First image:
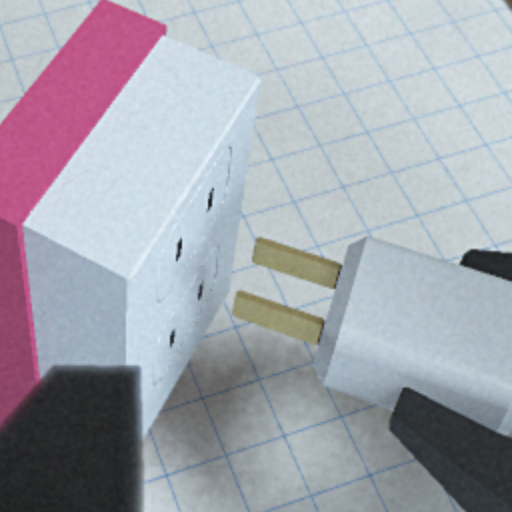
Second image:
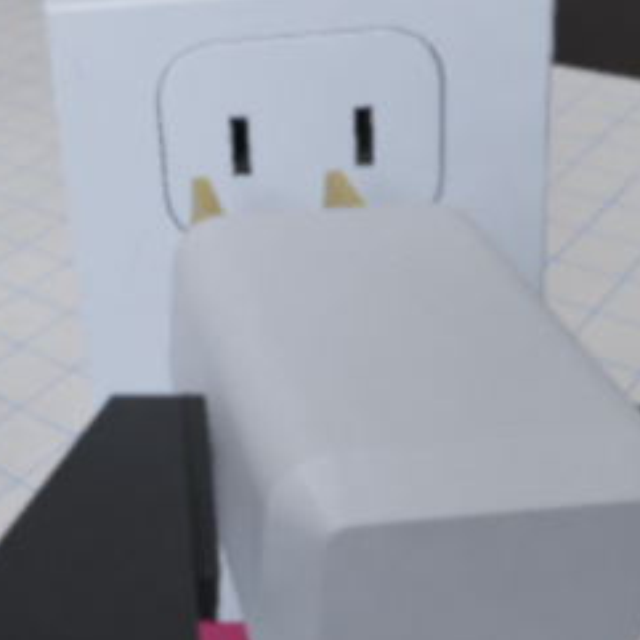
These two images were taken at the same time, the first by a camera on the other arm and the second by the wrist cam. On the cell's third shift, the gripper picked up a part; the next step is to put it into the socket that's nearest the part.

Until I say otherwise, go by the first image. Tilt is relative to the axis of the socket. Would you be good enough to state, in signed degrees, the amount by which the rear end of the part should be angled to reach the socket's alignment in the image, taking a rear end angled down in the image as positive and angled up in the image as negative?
+8°

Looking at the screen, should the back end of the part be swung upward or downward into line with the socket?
downward

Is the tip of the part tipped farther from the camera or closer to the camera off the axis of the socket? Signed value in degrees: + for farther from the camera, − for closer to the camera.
-5

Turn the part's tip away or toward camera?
away

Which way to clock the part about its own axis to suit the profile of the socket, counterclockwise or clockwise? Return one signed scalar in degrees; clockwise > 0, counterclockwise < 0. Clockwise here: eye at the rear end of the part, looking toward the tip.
-6

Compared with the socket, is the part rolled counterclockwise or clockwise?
clockwise

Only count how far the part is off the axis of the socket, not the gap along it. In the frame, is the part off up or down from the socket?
down

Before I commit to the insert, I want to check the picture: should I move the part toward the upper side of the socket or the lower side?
Move it toward the upper side in the picture.

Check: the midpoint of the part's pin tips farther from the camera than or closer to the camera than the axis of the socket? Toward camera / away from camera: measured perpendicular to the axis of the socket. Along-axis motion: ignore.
closer

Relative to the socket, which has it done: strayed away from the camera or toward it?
toward
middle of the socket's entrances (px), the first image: (195, 224)
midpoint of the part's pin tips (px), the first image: (244, 275)
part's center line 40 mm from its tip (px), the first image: (465, 349)
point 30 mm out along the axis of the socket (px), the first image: (343, 296)
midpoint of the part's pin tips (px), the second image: (264, 202)
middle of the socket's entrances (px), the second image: (302, 141)
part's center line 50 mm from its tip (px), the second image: (485, 598)
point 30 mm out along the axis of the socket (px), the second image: (348, 298)
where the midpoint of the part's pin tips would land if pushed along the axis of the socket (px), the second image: (252, 144)
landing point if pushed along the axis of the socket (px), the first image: (182, 244)
